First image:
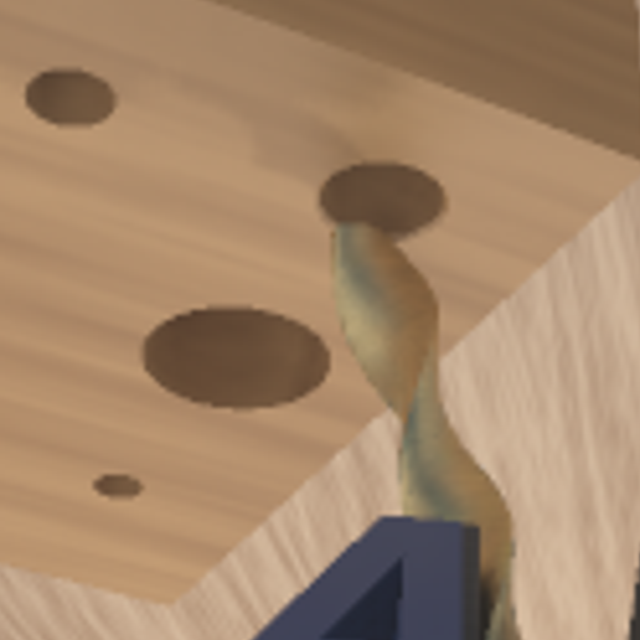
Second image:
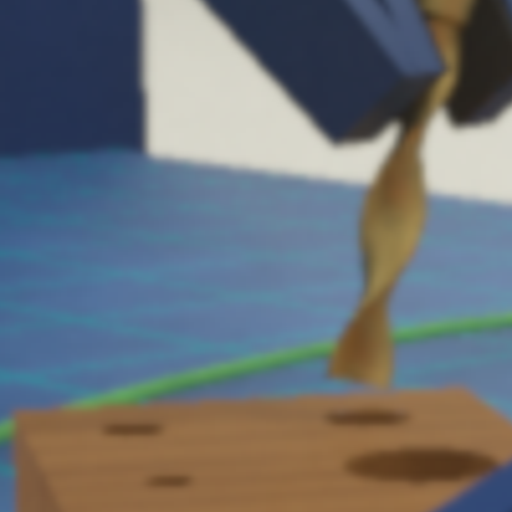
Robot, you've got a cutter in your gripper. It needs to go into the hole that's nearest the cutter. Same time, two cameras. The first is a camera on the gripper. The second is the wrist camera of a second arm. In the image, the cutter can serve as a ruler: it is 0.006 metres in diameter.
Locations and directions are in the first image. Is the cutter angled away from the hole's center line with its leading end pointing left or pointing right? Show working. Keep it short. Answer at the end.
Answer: Leading end at (365, 243)
20 mm back along its center line: (458, 522)
If it were straight, that would be at (358, 532)
The difference has a component of 99.5 px right
At about 17.75 px/mm, that's 99.5 / 17.75 = 5.6 mm
Its rear end leans asin(5.6 / 20) = 16° that way, so its leading end points left
Answer: left
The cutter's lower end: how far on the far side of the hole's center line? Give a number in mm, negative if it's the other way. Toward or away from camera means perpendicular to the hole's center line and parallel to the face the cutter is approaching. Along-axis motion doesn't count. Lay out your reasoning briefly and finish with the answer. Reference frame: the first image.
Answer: The first image: leading end at (365, 243), hole at (382, 203)
The second image: leading end at (357, 384), hole at (367, 416)
Let g be the gap along the axis, d the offset away from the first image's camera, and s the offset to the right in the first image
s ≈ -1.0 mm
In the first image it looks 2.5 mm out along the axis: 0.8 g + 0.6 d = 2.5
In the second image it looks 3.0 mm out along the axis: 0.98 g - 0.15 d + 0.13 s = 3.0
Solving: g = 3.2 mm, d = -0.1 mm
Answer: -0.1
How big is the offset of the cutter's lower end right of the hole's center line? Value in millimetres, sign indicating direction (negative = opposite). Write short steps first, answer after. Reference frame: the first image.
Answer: Leading end at (365, 243), hole at (382, 203)
Gap along the axis ≈ 3.2 mm
Pushed straight in, it lands at (366, 201)
Its miss has a component of 15.8 px left
Scale that way ≈ 16.15 px/mm
Offset = 15.8 / 16.15 = 1.0 mm
Answer: -1.0
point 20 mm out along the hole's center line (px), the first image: (377, 484)
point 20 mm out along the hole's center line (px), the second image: (365, 202)
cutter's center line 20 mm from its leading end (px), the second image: (402, 172)
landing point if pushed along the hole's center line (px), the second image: (358, 418)
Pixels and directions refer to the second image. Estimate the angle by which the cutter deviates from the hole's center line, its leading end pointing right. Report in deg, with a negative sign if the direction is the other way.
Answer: -12
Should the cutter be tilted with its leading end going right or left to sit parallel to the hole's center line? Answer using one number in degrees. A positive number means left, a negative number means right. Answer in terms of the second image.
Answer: -12
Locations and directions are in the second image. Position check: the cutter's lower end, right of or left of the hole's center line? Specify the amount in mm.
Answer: 0.9 mm left
